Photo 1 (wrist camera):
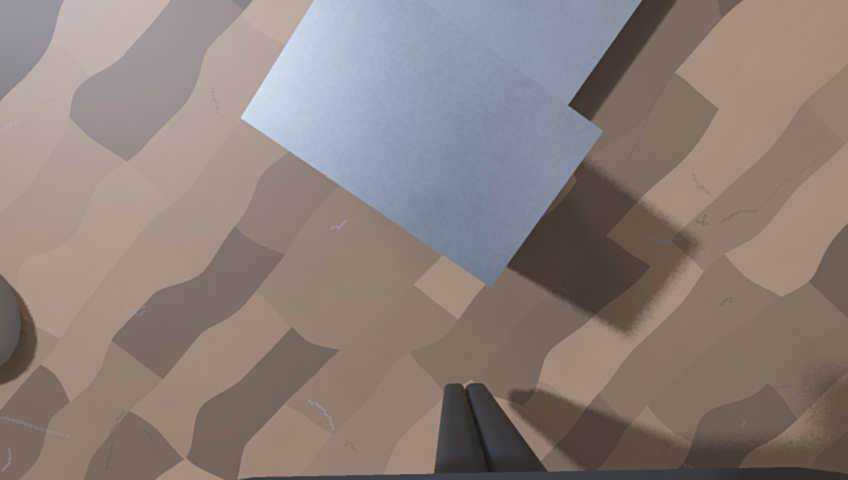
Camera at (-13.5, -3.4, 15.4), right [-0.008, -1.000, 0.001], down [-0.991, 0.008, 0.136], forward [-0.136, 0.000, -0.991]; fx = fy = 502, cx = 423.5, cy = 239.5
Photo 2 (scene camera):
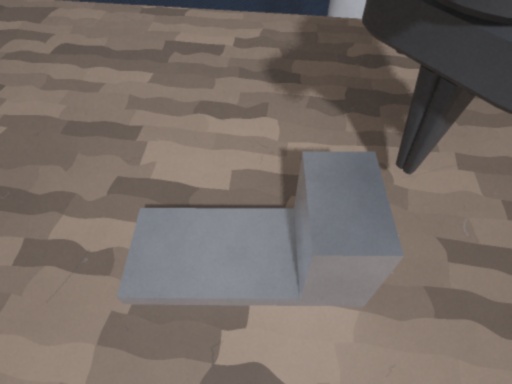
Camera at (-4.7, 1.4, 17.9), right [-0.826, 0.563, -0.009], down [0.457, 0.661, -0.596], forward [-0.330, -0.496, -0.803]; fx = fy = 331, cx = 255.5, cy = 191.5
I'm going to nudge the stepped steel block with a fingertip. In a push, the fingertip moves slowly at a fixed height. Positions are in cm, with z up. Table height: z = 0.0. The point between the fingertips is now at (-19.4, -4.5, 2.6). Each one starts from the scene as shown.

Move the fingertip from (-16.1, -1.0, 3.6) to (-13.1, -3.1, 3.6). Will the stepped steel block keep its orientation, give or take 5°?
Yes

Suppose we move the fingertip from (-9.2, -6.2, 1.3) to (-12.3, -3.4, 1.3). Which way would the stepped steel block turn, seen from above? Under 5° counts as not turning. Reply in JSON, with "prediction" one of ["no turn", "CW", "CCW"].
{"prediction": "no turn"}

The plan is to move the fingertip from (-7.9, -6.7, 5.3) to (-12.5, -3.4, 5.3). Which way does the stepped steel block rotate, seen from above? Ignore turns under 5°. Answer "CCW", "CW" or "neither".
neither
